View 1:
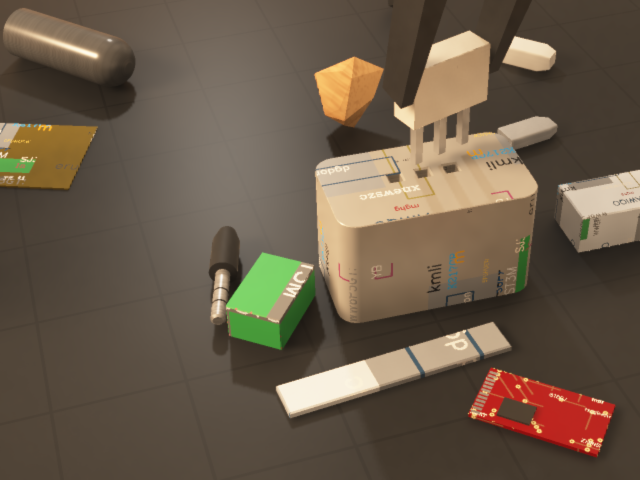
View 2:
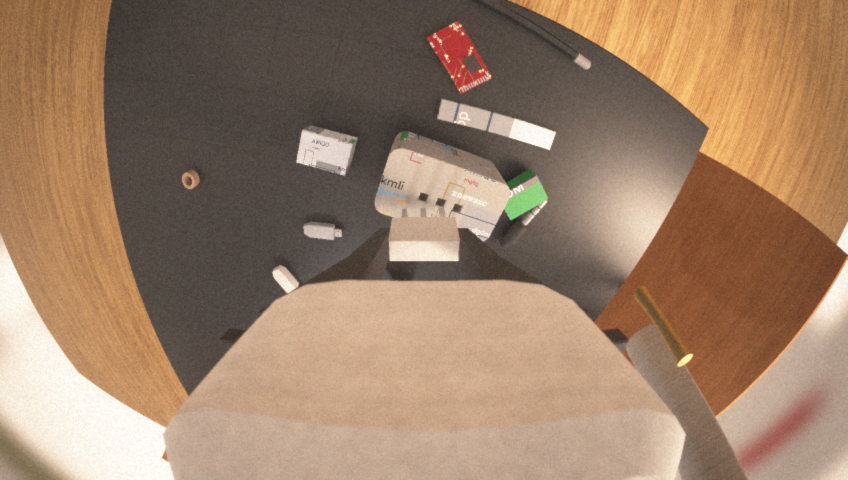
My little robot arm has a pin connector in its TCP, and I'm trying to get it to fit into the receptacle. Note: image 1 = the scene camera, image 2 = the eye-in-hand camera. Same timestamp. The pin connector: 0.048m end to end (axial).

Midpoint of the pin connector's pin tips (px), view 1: x=439, y=151
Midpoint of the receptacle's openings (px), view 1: x=423, y=172
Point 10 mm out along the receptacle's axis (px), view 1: x=424, y=152
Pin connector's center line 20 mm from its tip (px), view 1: x=440, y=110
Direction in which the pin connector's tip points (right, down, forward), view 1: [0.04, 0.77, 0.63]
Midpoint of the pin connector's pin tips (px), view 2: x=423, y=210
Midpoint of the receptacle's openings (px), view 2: x=440, y=202
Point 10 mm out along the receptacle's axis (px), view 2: x=441, y=209
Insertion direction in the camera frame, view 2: [0.00, -0.53, 0.85]
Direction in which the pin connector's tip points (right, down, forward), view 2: [-0.01, -0.53, 0.85]
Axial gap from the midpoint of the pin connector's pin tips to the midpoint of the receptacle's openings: 0.004 m
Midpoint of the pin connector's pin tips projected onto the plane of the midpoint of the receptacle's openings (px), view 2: x=423, y=208
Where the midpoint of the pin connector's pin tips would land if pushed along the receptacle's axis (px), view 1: x=439, y=158
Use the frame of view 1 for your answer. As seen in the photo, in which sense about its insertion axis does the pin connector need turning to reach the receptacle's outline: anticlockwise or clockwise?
clockwise
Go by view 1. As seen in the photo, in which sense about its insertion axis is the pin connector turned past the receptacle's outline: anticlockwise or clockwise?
anticlockwise
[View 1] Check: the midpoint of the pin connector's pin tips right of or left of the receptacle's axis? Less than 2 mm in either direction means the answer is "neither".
Right
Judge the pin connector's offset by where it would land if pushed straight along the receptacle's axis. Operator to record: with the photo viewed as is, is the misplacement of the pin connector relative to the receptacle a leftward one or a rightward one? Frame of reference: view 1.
Rightward
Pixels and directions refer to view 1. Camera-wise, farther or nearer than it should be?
Farther
